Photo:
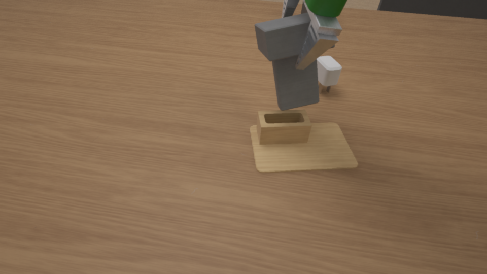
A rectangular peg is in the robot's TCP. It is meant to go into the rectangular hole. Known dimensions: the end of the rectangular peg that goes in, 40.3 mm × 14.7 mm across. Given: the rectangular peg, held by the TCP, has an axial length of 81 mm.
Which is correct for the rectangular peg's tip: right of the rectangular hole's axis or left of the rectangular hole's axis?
right
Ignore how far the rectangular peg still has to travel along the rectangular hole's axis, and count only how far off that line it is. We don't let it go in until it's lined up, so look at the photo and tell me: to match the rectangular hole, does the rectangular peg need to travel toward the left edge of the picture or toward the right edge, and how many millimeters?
Toward the left edge, 12.0 mm
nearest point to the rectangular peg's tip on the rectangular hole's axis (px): x=286, y=104
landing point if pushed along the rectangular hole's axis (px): x=295, y=118
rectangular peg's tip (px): x=298, y=104
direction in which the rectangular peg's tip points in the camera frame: [0.19, 0.86, 0.47]
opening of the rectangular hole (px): x=284, y=118
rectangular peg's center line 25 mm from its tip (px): x=296, y=81
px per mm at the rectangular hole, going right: 0.9
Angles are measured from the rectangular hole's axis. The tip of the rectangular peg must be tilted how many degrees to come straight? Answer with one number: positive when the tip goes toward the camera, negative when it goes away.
-11.4°
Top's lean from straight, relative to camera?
11.4° away from the camera.
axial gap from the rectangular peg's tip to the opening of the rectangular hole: 18.1 mm
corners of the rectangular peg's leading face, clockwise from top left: x=279, y=106, x=314, y=98, x=318, y=102, x=281, y=110
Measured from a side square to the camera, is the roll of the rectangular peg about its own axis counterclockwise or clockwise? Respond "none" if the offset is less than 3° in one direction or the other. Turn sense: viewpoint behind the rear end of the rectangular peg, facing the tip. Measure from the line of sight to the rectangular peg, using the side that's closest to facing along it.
counterclockwise
